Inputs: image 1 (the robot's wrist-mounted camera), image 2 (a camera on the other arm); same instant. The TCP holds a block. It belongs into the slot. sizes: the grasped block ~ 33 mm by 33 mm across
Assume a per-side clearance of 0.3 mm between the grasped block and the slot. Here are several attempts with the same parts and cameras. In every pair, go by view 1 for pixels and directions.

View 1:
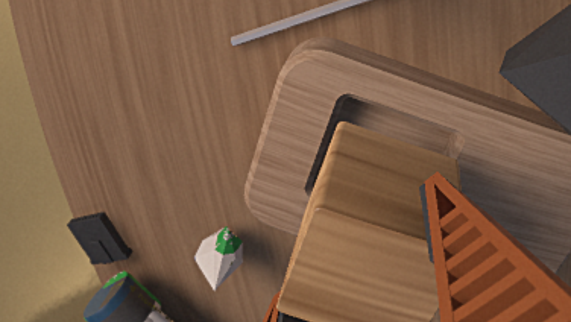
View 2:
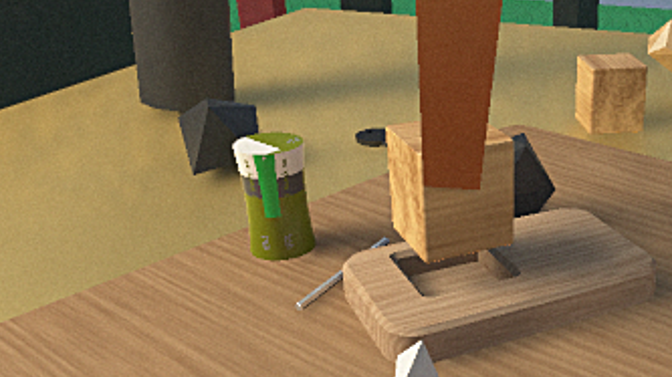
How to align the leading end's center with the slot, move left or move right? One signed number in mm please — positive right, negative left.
0

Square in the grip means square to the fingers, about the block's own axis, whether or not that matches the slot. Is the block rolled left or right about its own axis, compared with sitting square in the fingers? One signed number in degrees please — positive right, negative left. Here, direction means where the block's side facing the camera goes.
-25

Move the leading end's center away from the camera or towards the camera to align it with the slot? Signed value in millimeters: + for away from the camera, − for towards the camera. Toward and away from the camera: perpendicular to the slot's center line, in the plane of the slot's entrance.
0

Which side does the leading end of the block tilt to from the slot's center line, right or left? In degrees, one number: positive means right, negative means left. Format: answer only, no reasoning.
0

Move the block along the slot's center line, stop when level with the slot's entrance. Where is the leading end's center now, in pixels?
(381, 166)

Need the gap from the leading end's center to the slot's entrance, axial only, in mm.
12 mm

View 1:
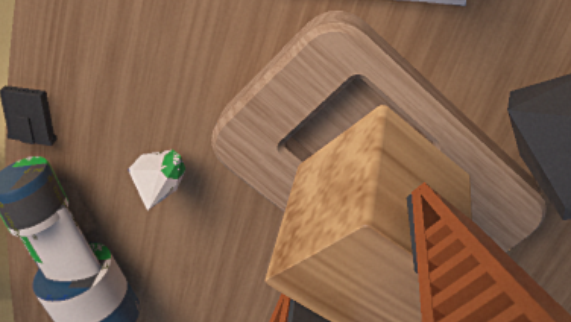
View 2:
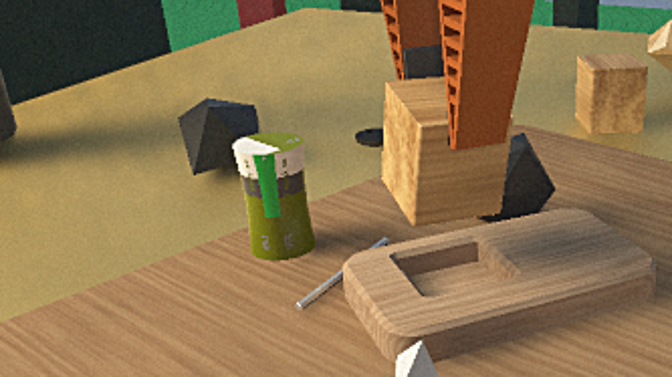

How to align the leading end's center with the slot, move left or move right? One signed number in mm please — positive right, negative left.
-7

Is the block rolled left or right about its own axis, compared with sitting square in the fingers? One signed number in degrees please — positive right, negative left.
0

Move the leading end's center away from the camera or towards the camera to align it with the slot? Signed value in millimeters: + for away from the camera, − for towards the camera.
7

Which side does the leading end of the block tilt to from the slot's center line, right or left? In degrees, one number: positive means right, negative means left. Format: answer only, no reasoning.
6

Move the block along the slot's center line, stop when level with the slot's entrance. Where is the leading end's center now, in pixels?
(381, 129)

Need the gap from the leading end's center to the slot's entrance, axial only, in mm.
23 mm
